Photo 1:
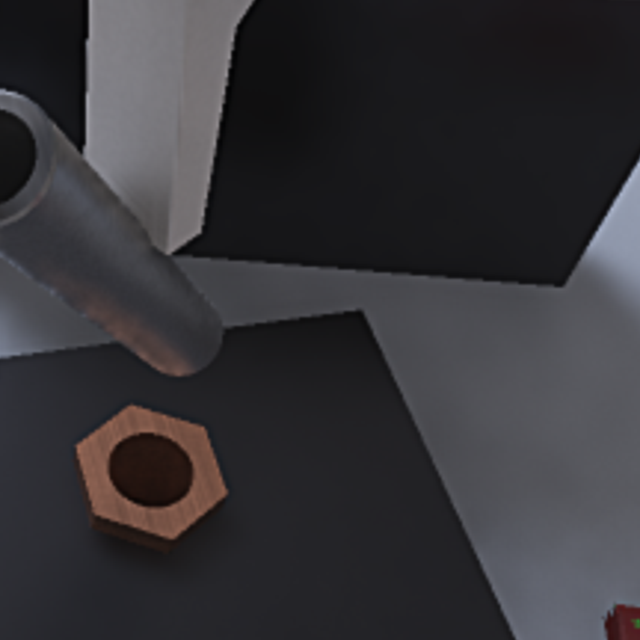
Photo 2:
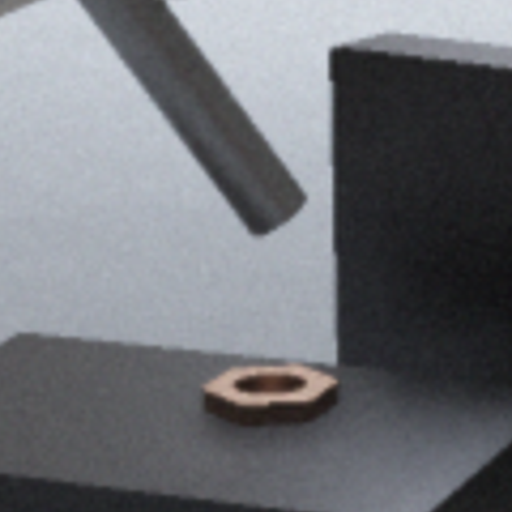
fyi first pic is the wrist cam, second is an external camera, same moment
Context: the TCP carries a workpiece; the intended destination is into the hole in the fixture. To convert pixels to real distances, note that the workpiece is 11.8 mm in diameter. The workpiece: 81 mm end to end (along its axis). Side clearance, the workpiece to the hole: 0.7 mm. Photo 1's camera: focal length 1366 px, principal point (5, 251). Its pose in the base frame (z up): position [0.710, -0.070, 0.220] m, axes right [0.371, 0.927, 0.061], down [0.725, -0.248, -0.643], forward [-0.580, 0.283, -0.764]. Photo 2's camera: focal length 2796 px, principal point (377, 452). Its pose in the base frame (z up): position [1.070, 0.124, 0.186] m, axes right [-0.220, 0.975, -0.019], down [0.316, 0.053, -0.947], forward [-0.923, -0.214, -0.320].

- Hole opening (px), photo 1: (150, 469)
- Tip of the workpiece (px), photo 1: (179, 332)
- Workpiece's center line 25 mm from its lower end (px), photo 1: (139, 295)
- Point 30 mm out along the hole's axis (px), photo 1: (182, 353)
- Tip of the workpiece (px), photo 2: (278, 214)
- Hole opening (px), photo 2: (270, 384)
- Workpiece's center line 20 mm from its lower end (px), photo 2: (211, 123)
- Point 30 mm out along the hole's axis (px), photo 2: (264, 215)
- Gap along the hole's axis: 29 mm
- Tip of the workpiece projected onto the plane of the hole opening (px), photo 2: (284, 378)
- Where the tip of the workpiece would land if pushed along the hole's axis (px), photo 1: (149, 447)

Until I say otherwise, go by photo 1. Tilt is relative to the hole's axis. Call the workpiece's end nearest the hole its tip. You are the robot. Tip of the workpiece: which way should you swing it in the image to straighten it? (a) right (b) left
b

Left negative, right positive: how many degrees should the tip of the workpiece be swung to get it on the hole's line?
-13°

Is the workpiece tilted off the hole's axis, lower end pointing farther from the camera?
Yes

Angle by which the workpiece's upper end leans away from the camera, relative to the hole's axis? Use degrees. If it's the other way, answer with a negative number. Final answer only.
-31

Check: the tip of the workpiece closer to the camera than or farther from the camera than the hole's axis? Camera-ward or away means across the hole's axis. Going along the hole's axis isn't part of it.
Farther

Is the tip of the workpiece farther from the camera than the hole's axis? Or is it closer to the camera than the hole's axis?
Farther

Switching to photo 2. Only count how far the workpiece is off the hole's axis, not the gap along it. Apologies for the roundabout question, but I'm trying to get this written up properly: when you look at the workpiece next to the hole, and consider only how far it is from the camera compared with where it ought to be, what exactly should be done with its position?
Move it closer to the camera

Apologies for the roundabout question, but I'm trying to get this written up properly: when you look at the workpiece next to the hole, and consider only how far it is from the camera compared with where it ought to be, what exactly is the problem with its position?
It's too far from the camera

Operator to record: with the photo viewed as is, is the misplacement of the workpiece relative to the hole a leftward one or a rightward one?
Rightward

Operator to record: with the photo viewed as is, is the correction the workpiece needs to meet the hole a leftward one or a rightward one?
Leftward
